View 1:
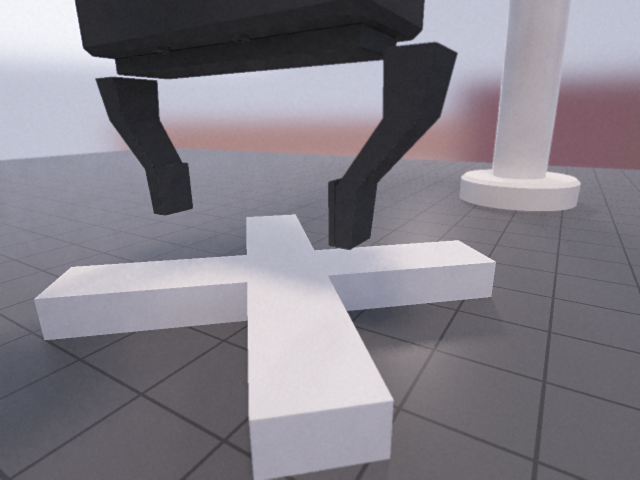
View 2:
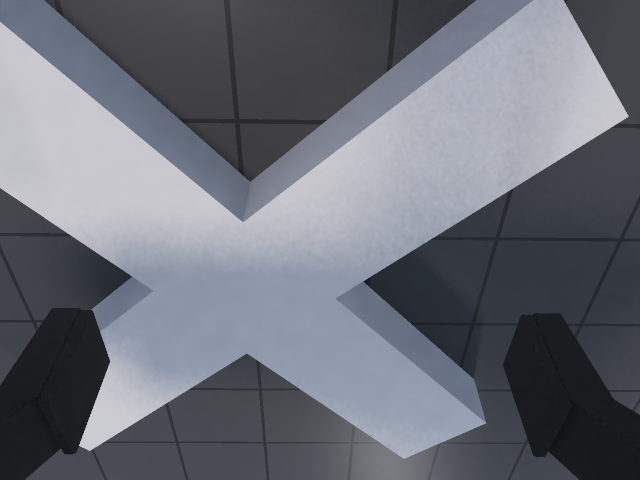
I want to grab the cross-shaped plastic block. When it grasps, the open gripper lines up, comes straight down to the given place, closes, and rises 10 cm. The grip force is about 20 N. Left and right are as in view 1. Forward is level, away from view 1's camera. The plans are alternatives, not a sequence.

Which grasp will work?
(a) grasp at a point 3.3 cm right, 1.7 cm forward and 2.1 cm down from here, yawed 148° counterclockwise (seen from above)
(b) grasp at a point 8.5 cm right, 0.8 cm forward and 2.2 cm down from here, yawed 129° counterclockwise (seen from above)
(b)

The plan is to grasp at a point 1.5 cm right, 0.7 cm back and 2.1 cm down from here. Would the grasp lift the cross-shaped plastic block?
Yes

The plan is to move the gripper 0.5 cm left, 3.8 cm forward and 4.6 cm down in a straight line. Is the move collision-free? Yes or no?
No

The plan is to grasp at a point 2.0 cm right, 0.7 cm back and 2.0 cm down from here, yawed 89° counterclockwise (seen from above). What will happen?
It's held firmly, and lifts cleanly.

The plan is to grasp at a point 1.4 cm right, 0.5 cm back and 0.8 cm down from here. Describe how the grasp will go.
The fingers miss it, and close on air.

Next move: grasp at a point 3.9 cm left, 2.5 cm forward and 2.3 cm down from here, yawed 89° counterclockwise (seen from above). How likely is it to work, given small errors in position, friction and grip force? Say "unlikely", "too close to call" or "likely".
unlikely
